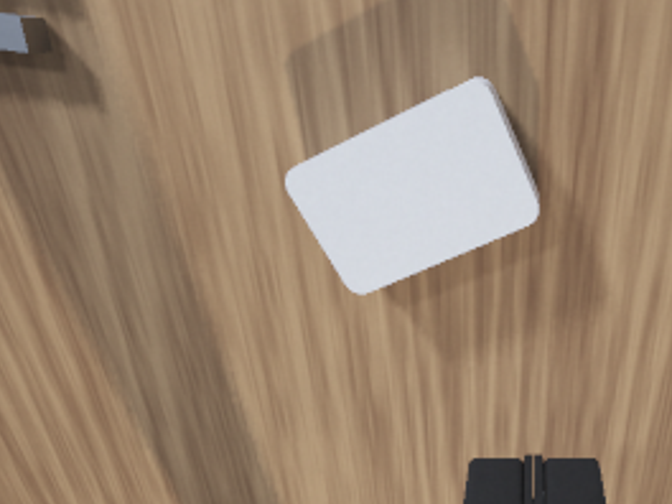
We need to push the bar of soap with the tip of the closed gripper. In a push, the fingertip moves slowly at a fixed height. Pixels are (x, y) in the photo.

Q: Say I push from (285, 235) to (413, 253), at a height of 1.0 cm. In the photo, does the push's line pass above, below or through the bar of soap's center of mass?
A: Below it

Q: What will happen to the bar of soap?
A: It slides, and turns counterclockwise by about 30° (seen from above).
